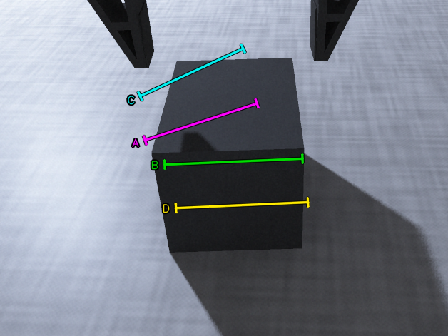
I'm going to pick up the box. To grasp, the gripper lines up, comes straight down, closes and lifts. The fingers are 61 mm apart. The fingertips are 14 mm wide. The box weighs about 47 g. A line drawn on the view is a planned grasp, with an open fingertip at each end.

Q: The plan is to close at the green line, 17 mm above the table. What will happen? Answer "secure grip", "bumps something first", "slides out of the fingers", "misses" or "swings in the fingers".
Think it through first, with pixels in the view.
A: Open fingertips: [164, 164] and [302, 158]
Way in: clear.
The fingers overlap it by 33 mm from their tips.
Width at the pads: 53 mm
Once gripped, the pads press on it head-on.
Weight: about 47 g
Center of mass: [235, 148], 1 mm horizontally from the middle of where it's gripped
The pads can hold that.
Answer: secure grip
